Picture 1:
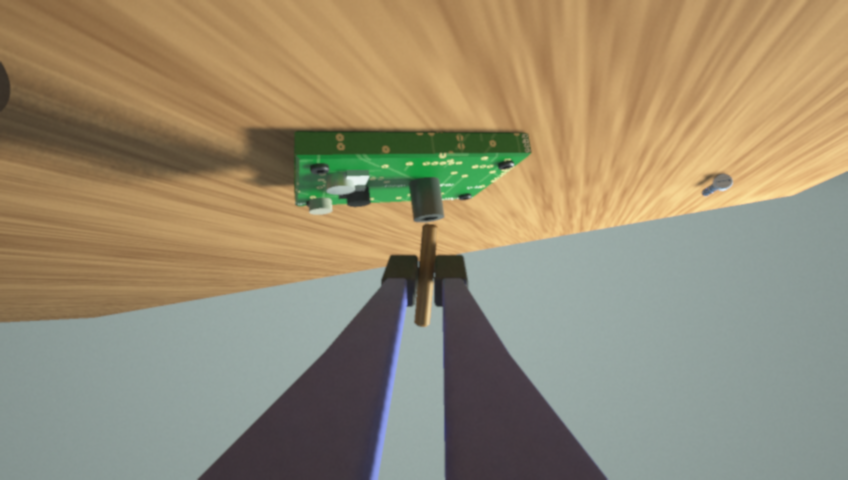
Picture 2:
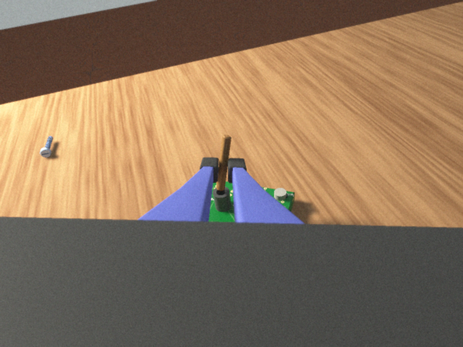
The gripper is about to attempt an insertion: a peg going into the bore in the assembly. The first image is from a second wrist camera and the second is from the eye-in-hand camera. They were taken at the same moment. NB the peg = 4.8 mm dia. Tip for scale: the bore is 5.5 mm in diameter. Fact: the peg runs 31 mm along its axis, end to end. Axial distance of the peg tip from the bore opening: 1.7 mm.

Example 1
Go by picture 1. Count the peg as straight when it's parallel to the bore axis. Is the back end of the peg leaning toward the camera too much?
No
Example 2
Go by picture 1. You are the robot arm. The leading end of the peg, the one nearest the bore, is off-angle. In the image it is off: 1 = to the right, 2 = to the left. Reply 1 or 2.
1
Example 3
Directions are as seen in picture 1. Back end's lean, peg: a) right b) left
b
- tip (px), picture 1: [430, 224]
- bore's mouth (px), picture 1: [428, 218]
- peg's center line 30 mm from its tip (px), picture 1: [422, 321]
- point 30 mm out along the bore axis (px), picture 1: [442, 319]
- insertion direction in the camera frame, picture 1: [-0.13, -0.98, 0.18]
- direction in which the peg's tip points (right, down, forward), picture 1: [0.08, -0.99, -0.12]
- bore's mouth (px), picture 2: [221, 191]
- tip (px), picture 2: [220, 189]
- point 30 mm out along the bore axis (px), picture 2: [213, 148]
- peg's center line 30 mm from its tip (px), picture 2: [226, 138]
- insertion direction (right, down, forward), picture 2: [0.10, 0.75, 0.65]
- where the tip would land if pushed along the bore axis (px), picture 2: [220, 191]
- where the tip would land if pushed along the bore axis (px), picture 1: [429, 218]
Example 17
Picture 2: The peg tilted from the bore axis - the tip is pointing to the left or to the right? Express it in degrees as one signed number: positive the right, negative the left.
-14.8
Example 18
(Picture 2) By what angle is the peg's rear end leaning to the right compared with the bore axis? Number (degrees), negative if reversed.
14.8
